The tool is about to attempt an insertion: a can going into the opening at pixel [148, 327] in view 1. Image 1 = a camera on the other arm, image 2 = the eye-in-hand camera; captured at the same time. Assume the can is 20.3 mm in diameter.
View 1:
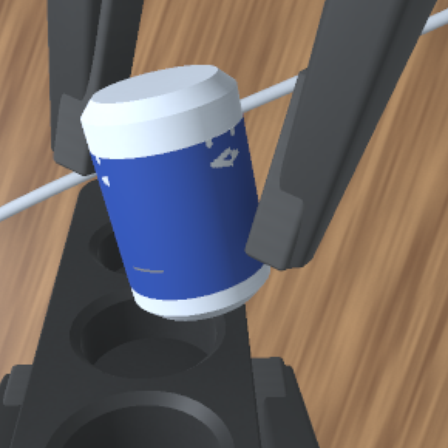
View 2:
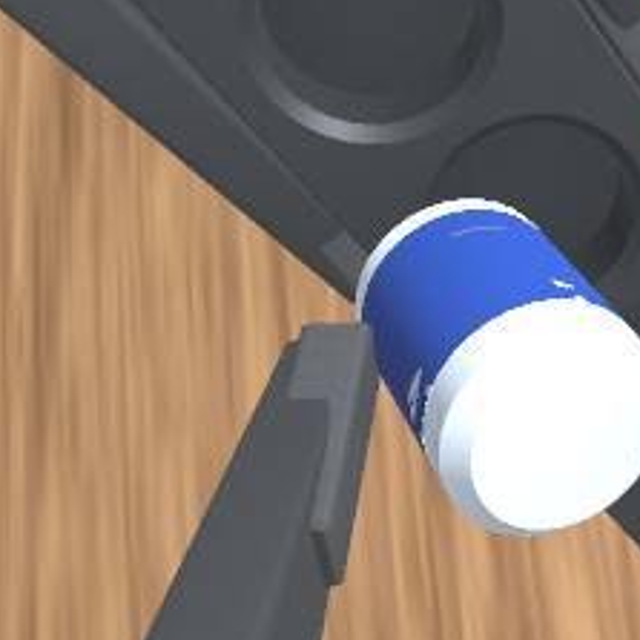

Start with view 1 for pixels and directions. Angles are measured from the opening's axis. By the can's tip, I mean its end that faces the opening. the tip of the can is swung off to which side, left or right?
right

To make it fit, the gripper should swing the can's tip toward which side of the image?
Left

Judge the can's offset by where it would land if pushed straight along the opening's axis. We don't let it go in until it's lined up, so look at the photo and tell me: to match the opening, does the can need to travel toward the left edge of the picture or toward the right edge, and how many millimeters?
Toward the left edge, 9.0 mm

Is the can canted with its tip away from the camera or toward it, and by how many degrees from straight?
Tip toward the camera, 7°

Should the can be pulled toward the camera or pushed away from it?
pushed
